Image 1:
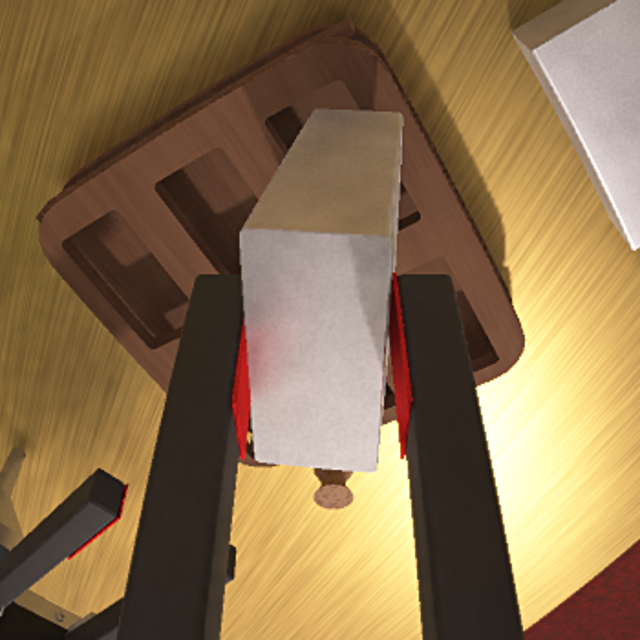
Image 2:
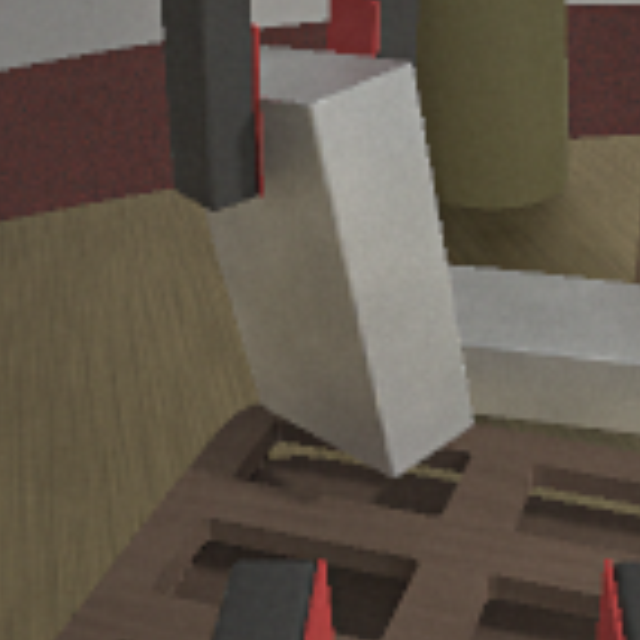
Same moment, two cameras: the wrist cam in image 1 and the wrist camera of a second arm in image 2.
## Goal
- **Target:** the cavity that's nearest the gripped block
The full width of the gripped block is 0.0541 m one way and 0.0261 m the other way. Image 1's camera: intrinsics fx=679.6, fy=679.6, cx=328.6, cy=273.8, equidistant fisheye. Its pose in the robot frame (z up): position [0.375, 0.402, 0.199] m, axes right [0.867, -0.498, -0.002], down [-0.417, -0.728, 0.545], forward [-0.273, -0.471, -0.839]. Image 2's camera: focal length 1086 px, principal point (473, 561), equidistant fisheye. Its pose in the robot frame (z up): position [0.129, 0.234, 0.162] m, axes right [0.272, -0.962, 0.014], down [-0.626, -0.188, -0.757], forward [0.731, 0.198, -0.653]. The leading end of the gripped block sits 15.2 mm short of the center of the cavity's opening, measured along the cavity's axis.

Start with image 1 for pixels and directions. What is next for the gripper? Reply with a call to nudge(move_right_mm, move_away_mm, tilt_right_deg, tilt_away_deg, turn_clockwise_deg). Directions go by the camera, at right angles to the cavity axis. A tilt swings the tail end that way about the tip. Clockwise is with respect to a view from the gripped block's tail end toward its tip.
nudge(-2.5, -2.0, 7, 6, -30)
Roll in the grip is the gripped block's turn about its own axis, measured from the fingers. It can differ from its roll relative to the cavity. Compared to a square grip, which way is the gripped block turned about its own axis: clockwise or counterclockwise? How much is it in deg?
0°
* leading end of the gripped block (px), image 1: (355, 197)
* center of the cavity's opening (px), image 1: (345, 171)
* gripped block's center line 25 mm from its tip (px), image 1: (347, 231)
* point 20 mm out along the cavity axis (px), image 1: (347, 199)
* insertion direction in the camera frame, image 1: [0.00, -0.54, 0.84]
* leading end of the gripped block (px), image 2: (362, 413)
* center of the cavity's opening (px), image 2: (352, 465)
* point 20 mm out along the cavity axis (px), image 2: (348, 397)
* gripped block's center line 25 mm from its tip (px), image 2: (341, 325)
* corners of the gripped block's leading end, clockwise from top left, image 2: (259, 405), (336, 358), (476, 423), (393, 479)
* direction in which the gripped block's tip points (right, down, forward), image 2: [0.14, 0.74, 0.66]
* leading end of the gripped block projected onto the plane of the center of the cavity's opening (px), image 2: (365, 463)
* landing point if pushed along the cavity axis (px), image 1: (354, 176)
